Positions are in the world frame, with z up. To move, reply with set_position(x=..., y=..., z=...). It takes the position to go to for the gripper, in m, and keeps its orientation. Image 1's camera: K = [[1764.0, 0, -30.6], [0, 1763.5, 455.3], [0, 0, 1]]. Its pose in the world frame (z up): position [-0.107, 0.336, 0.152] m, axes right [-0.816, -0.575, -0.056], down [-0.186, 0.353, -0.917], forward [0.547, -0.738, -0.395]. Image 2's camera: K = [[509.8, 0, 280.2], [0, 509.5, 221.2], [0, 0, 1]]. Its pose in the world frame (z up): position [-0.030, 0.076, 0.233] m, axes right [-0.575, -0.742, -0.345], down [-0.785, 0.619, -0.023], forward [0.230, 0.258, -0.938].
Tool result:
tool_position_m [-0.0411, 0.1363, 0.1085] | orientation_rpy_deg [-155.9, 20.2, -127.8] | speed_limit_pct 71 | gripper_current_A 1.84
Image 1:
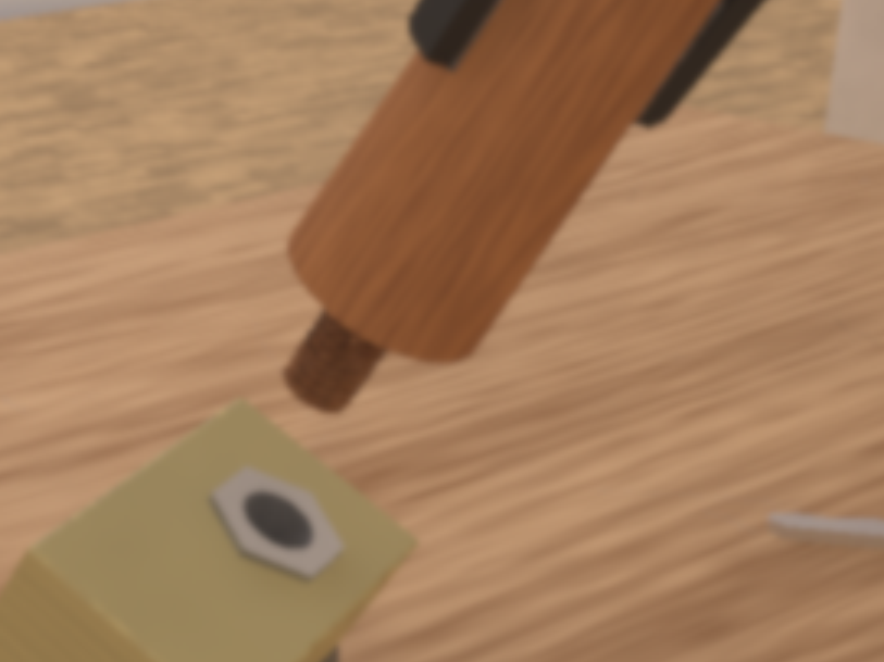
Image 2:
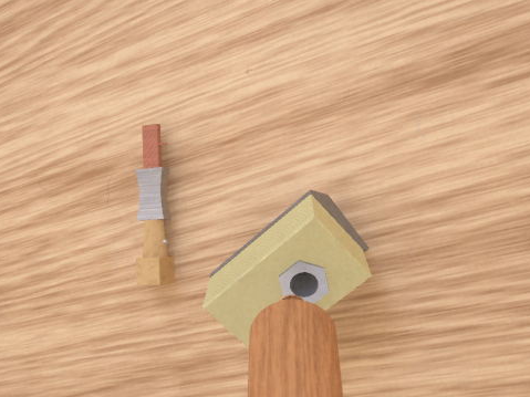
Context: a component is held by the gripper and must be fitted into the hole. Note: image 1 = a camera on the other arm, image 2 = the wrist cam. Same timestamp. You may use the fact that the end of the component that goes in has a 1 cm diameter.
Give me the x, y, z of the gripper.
[-0.0411, 0.1363, 0.1085]
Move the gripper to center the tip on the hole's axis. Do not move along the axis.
set_position(x=-0.0462, y=0.1348, z=0.1054)
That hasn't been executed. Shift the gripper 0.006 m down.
set_position(x=-0.0411, y=0.1363, z=0.1025)
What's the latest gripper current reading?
1.84 A
